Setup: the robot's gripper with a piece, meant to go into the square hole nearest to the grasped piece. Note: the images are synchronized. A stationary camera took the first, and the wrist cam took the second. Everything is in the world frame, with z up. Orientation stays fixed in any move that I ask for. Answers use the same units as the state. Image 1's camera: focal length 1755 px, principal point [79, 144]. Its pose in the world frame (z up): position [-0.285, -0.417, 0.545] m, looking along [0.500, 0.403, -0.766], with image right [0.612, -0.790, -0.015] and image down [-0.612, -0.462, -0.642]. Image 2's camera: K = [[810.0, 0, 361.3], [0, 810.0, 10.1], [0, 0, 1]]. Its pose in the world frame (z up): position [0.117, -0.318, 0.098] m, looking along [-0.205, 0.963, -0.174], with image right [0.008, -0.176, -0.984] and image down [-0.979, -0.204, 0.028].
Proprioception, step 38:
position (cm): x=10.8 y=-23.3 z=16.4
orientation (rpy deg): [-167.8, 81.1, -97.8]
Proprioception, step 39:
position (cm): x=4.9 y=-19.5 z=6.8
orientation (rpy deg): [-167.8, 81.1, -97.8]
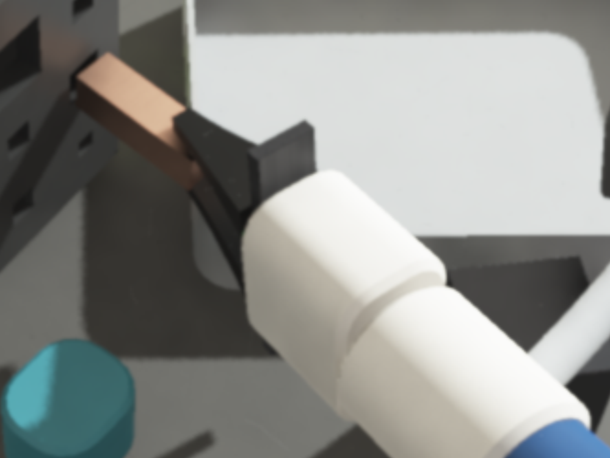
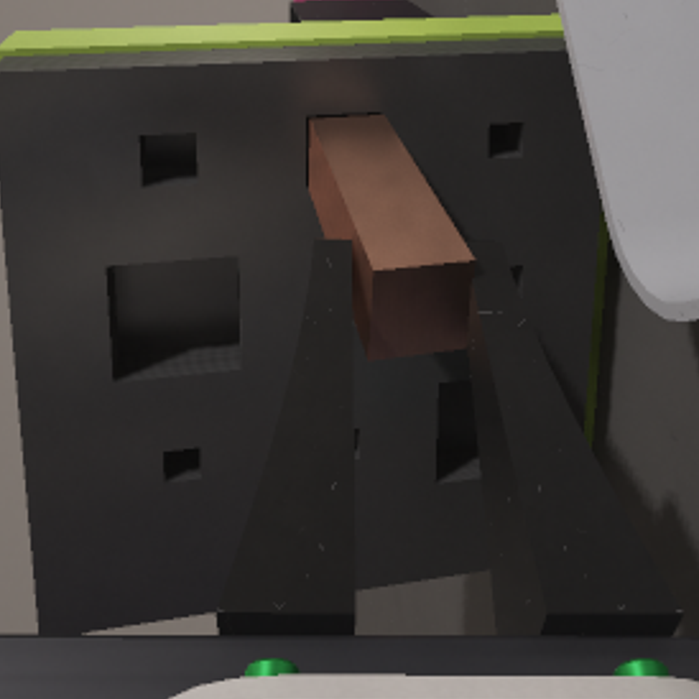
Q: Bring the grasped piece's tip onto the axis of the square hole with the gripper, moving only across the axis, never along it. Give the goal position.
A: x=4.8 y=-19.5 z=6.8

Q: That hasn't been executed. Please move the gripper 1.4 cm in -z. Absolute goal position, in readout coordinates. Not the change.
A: x=4.9 y=-19.5 z=5.4

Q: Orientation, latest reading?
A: [-167.8, 81.1, -97.8]
